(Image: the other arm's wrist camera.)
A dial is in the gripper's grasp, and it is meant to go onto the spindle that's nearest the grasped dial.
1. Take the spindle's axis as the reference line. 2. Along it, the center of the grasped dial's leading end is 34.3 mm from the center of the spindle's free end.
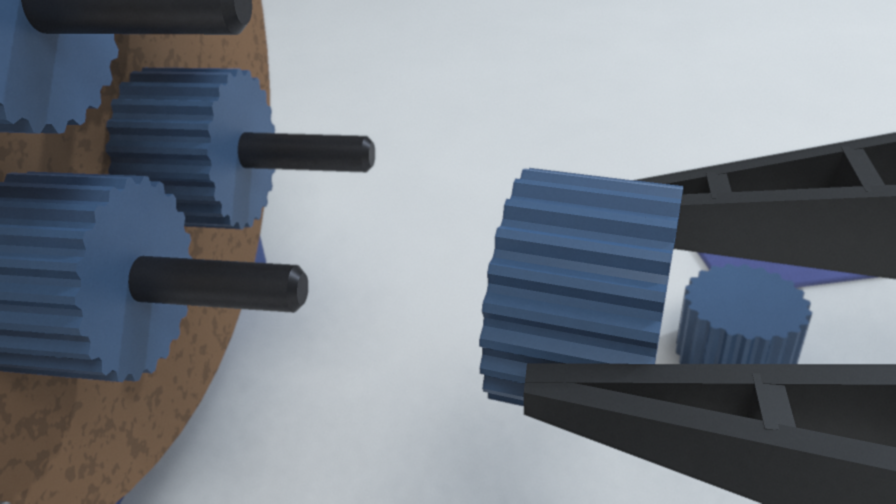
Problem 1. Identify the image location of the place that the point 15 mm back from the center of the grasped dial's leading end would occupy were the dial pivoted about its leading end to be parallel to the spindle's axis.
(615, 289)

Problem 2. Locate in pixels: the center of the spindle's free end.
(303, 289)

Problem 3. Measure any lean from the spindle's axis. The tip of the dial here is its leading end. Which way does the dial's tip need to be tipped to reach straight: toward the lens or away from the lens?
Toward the lens, by 6.9°.

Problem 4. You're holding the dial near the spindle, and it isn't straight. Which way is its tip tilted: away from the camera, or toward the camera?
away

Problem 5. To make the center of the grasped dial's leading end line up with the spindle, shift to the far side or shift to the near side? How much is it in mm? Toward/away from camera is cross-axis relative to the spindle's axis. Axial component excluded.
5.1 mm to the far side

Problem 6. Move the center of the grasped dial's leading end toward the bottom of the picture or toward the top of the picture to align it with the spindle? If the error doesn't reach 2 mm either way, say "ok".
Down

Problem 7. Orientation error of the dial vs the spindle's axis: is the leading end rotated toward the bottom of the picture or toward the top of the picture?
Up

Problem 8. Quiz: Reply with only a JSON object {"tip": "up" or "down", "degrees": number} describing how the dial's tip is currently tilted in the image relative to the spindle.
{"tip": "up", "degrees": 6.1}

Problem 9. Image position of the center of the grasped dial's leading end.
(512, 283)

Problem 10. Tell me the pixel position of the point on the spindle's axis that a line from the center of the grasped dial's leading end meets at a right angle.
(513, 302)

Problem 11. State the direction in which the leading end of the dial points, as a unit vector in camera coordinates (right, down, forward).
[-0.95, -0.15, 0.29]

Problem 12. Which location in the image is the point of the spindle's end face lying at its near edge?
(297, 289)

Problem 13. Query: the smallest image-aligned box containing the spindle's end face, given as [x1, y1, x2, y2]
[297, 272, 308, 305]

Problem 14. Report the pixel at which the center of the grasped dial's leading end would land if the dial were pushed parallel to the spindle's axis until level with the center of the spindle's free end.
(292, 270)

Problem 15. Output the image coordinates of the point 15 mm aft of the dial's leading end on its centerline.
(614, 300)

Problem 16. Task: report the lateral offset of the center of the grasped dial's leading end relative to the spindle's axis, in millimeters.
5.8
